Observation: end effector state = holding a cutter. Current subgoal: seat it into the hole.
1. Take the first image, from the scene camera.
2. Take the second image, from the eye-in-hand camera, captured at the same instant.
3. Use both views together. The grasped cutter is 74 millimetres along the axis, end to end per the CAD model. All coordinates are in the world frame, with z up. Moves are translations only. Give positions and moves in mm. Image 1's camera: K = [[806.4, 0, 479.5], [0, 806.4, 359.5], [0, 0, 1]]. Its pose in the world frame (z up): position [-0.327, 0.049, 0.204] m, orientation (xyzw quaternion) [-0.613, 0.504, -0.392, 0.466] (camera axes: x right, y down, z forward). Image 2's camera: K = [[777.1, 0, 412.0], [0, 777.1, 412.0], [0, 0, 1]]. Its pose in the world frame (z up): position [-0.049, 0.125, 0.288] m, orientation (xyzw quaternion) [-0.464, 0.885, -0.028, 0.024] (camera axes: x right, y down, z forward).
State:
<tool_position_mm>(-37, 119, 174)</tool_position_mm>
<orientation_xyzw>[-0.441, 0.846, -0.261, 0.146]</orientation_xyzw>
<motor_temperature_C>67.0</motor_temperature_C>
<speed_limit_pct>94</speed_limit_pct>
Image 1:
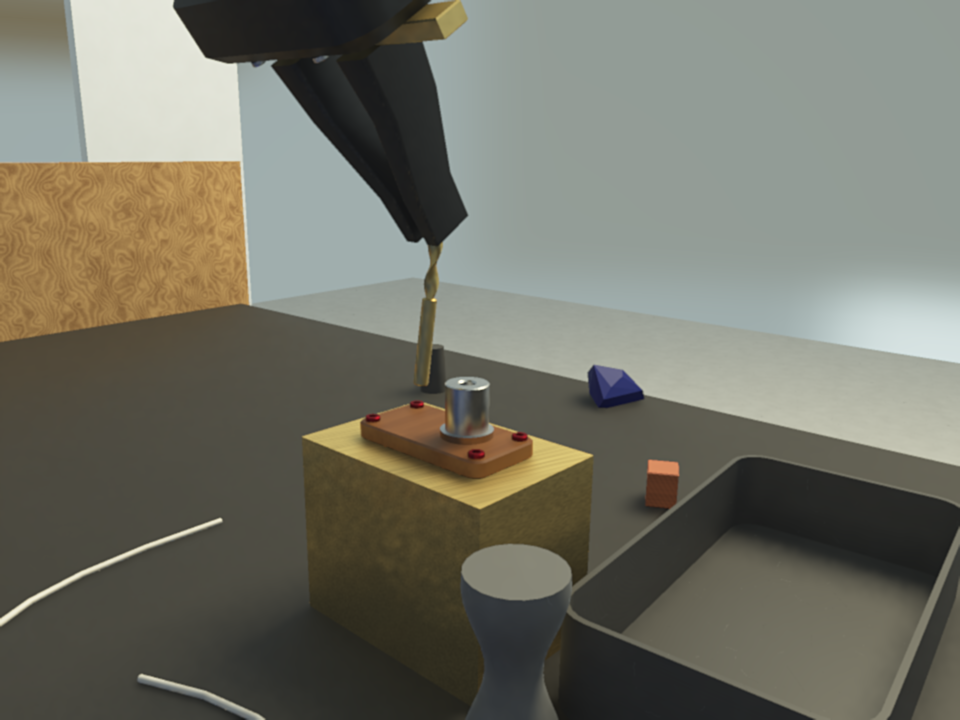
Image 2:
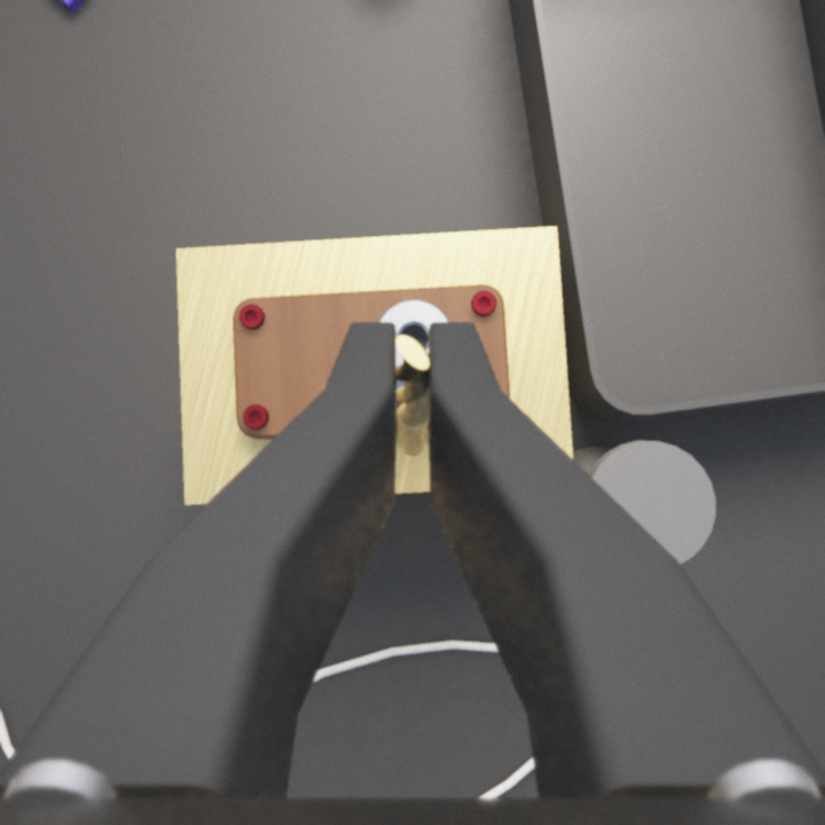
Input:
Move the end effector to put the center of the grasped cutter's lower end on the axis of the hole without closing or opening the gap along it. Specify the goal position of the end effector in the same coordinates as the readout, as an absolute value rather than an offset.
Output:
(-17, 105, 174)
